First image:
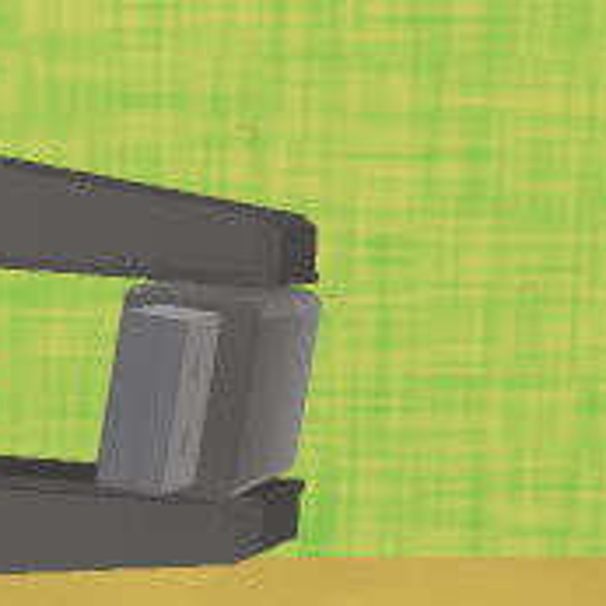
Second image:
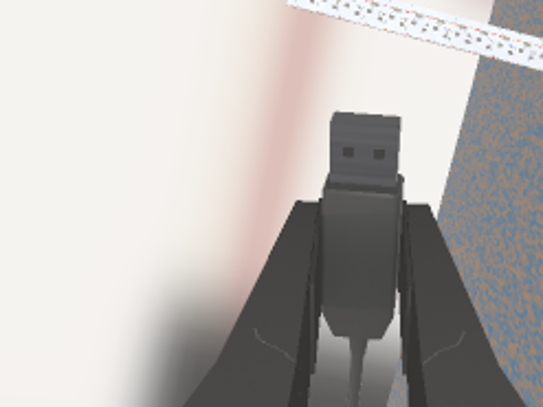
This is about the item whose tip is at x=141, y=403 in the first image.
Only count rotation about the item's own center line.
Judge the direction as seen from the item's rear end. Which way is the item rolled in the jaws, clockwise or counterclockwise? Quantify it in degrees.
counterclockwise, 6°

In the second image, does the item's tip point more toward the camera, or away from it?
toward
